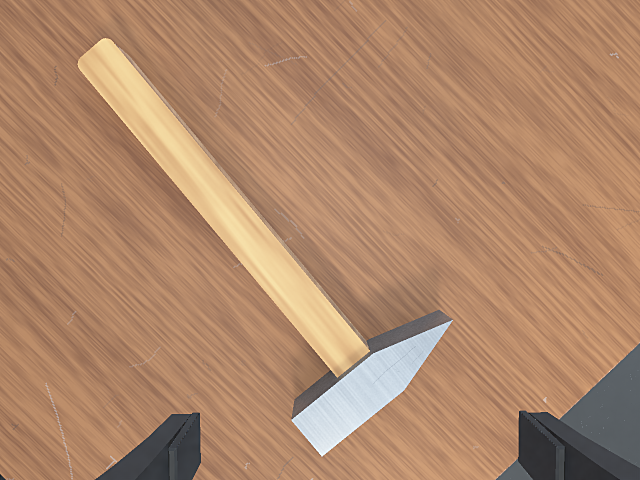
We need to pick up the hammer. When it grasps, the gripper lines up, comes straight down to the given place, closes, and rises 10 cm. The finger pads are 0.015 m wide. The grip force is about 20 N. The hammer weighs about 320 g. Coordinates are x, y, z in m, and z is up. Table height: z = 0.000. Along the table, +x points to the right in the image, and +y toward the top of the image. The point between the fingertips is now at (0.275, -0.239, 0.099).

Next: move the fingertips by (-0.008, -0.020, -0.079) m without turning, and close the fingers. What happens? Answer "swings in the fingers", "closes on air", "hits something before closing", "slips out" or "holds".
holds

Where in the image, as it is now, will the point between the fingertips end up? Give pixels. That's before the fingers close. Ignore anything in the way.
(326, 391)
